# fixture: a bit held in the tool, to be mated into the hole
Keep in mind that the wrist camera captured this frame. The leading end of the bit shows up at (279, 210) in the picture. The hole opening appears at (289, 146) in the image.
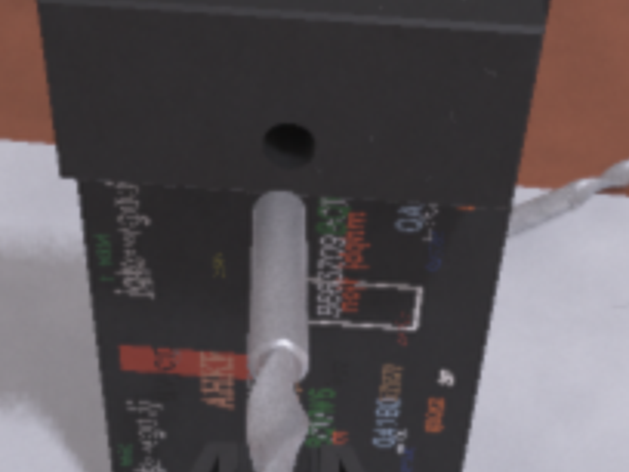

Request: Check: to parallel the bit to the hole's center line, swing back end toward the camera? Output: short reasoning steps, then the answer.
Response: If it were straight, the bit would be seen about 38° from end-on
It's seen about 31° from end-on
Its back end leans 38 - 31 = 7° toward the camera, so its leading end points away from the camera
Answer: No
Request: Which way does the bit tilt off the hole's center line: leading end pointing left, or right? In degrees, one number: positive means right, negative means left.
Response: -4
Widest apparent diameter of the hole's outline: 55 px
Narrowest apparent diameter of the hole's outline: 46 px
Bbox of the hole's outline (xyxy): [262, 123, 316, 168]
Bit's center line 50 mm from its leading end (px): (277, 441)
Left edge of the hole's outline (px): (262, 142)
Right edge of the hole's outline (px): (316, 150)
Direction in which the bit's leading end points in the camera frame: [0.00, -0.66, 0.75]
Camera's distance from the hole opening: 20.3 cm
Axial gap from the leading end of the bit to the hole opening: 15.5 mm
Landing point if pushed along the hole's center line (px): (288, 146)
